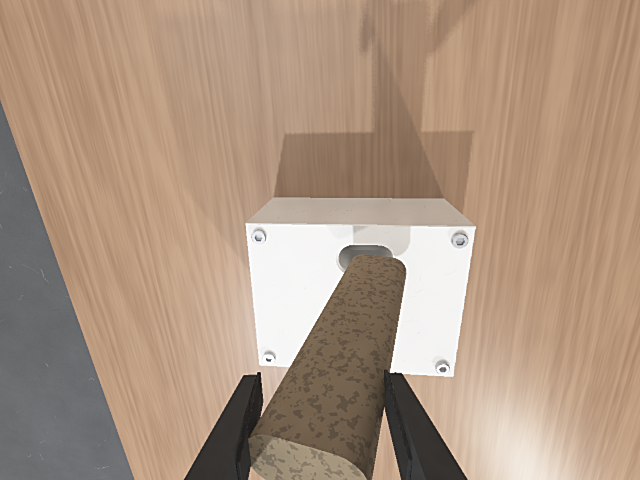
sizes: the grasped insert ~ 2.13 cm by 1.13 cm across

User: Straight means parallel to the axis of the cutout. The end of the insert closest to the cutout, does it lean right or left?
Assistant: It leans right.
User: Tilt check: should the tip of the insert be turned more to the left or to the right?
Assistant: left
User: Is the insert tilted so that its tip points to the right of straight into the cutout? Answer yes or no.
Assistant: yes
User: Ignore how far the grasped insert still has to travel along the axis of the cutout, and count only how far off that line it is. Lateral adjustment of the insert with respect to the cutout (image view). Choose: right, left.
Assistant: Left
